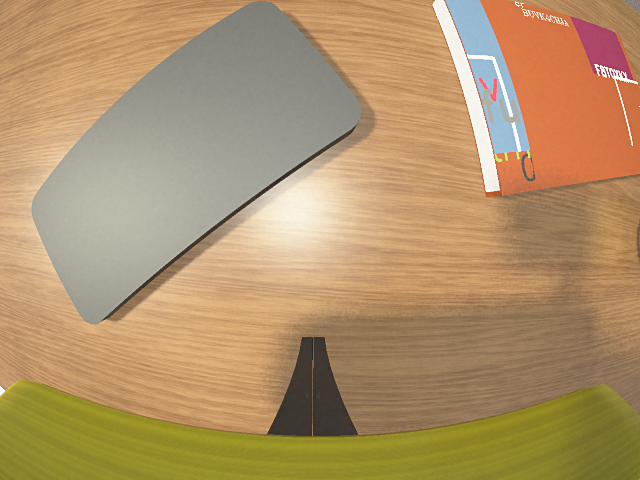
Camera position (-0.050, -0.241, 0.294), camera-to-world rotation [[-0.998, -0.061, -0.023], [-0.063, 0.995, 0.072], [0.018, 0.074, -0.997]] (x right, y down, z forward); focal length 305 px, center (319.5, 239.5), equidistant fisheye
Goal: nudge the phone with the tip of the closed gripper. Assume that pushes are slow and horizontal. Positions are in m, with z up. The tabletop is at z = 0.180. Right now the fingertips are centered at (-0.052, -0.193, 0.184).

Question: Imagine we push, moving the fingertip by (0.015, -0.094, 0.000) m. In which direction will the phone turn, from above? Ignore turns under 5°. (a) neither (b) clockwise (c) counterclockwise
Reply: c
